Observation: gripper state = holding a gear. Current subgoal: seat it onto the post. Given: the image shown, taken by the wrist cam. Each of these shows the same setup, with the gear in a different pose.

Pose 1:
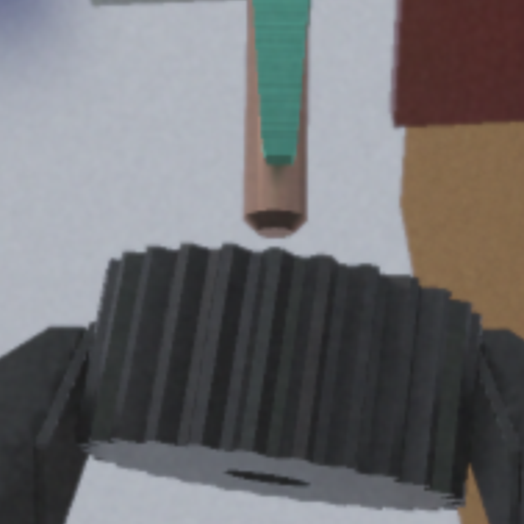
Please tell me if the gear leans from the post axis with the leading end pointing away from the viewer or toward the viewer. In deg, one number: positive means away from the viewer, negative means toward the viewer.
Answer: -0.4
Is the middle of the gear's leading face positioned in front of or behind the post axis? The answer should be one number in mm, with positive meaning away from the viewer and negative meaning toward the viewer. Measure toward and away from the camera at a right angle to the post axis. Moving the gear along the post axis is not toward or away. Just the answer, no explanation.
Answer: 1
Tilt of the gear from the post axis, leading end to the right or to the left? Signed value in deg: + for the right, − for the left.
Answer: 7.8
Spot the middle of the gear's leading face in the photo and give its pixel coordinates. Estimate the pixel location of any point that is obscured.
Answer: (293, 299)

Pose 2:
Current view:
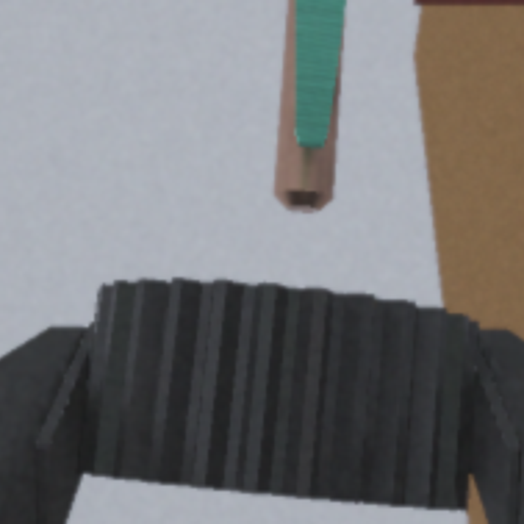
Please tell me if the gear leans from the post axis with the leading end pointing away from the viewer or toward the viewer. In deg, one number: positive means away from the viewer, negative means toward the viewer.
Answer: -0.1
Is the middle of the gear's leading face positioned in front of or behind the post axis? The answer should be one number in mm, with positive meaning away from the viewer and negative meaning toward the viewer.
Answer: -12
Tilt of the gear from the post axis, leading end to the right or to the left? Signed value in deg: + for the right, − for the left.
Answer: 1.5
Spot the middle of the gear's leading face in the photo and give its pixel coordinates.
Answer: (288, 308)

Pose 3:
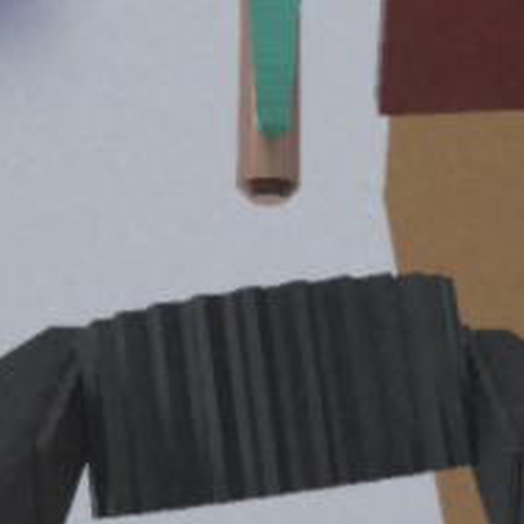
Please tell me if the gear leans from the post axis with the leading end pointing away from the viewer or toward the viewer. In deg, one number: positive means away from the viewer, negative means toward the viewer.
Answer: -6.5
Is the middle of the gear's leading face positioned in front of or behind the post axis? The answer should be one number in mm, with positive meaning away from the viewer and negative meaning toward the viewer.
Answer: -2
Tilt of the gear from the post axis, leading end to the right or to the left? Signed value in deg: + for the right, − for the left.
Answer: -8.4
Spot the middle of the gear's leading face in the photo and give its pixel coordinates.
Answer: (266, 308)

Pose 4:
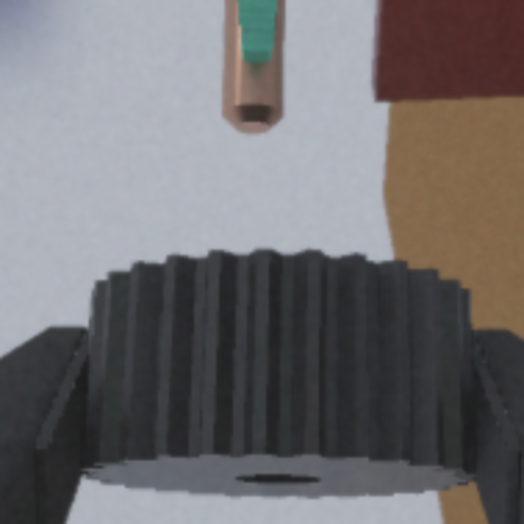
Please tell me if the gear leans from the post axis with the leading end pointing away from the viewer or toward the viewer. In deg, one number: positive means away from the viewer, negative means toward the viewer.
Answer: 0.1
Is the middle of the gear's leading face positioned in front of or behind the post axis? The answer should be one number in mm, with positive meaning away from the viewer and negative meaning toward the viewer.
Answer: -2
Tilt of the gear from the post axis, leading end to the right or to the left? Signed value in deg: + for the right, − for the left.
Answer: 0.5
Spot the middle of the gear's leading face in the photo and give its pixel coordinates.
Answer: (281, 298)

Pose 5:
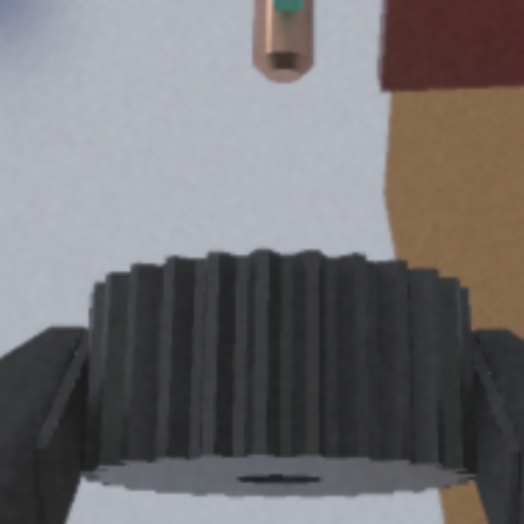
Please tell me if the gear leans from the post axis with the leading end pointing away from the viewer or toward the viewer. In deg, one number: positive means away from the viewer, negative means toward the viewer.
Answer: 0.0
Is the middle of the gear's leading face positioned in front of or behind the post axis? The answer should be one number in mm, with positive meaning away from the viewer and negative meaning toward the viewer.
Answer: 0
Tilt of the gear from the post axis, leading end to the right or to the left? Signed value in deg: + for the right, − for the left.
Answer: 0.0
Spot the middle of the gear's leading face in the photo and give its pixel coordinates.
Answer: (280, 299)

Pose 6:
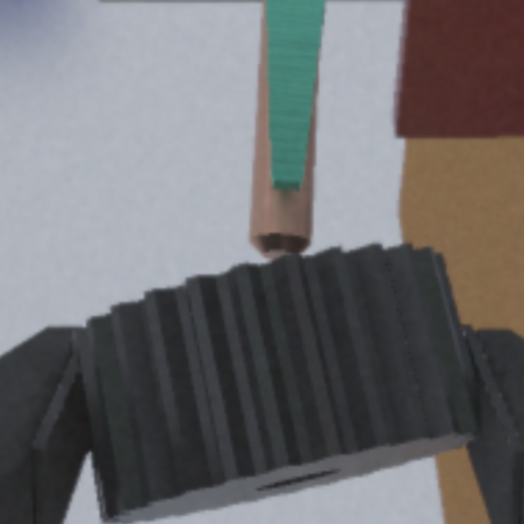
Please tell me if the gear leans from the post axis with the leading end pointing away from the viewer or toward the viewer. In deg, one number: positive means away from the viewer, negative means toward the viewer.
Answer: -2.0
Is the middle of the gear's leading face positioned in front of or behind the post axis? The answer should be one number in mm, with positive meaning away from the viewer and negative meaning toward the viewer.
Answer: -4
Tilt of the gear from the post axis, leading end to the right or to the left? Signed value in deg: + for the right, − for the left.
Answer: -15.1
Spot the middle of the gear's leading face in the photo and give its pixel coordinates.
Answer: (260, 302)

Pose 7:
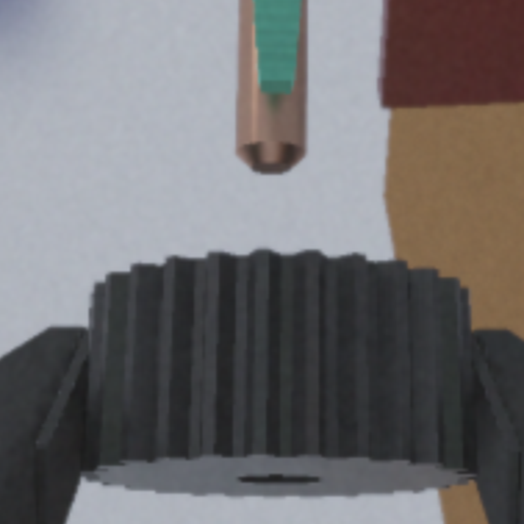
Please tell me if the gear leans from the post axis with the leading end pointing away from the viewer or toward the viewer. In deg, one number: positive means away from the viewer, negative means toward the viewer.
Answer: 0.0
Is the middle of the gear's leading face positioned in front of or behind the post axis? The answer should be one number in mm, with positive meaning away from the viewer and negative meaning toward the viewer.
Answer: 17
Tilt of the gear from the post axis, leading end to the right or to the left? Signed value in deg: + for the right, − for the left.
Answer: 0.0
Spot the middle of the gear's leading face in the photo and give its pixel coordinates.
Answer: (280, 299)

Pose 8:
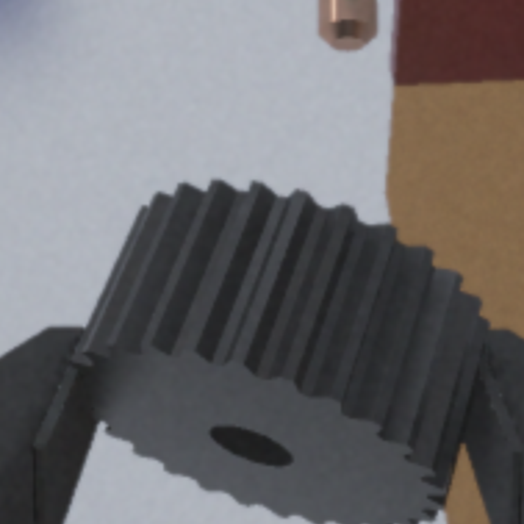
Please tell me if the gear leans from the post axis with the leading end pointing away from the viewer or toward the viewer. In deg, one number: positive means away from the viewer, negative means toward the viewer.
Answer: 13.4
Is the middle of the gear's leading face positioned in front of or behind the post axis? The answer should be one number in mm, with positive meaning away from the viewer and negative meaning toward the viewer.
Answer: 0
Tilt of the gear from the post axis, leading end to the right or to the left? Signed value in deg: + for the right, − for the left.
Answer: 17.6
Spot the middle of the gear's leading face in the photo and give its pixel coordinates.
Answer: (308, 287)
